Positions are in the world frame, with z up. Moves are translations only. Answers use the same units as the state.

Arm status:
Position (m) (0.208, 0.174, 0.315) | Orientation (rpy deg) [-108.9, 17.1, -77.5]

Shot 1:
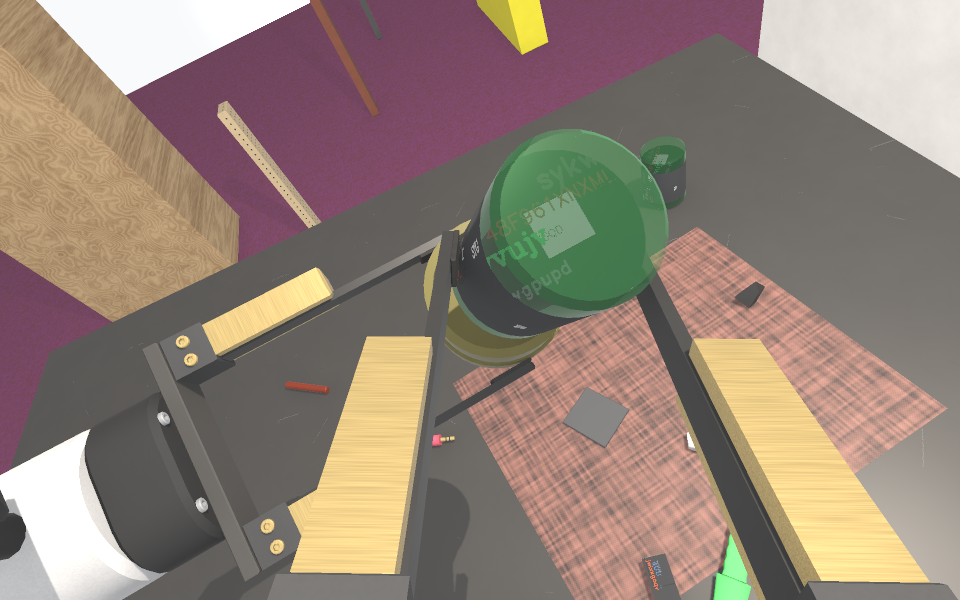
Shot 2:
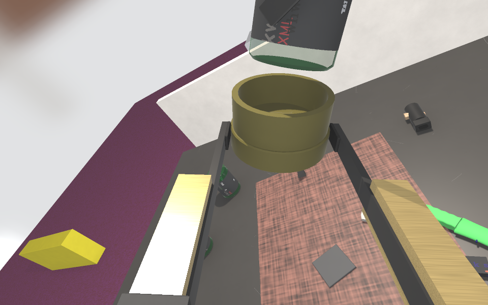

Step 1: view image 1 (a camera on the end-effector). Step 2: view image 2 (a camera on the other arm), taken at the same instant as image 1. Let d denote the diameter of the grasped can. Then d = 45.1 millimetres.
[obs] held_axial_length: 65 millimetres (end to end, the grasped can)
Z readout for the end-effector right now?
0.315 m
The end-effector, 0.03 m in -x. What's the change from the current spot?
(-0.030, 0.000, 0.000)
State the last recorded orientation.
[-108.9, 17.1, -77.5]
